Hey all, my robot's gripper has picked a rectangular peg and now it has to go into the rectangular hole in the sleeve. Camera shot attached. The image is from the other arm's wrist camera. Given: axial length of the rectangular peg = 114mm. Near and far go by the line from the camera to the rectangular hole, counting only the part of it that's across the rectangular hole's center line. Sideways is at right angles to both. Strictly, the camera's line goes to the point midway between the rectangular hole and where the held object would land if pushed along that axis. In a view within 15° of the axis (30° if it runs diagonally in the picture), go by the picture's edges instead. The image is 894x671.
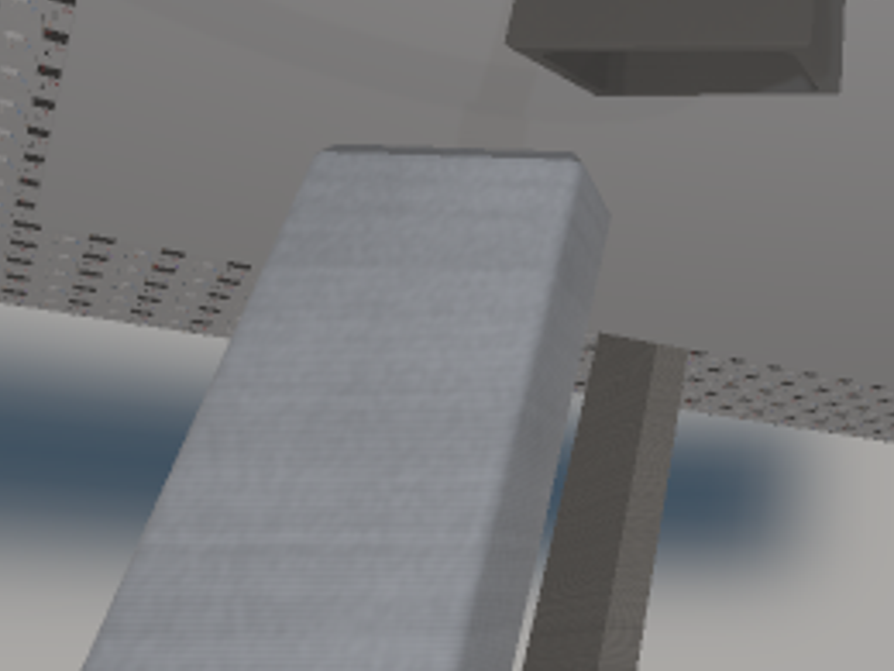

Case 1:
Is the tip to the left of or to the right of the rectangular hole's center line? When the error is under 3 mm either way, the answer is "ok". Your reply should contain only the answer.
Left
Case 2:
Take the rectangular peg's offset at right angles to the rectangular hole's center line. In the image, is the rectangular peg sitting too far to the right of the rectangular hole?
No
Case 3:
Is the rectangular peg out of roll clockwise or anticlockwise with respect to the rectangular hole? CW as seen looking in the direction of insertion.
Clockwise
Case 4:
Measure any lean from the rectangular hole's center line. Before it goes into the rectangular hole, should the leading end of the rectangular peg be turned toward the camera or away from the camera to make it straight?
toward
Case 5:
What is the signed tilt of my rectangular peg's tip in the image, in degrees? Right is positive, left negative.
4.0°
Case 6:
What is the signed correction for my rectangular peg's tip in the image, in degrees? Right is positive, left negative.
-4.0°
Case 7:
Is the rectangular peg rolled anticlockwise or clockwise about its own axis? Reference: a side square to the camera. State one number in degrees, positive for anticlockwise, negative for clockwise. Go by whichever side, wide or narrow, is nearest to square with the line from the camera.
20.9
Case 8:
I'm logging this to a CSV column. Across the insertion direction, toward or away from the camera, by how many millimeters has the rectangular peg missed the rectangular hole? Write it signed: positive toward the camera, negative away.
-7.3
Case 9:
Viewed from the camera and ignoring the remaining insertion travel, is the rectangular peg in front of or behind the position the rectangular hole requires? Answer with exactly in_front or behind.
behind
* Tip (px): (478, 176)
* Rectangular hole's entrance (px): (689, 73)
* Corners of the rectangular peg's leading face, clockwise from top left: (332, 143), (574, 151), (603, 205), (392, 199)
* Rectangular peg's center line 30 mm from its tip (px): (346, 583)
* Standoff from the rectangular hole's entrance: 9.9 mm
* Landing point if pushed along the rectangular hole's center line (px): (501, 74)
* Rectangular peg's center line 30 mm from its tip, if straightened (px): (388, 571)
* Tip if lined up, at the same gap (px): (676, 177)
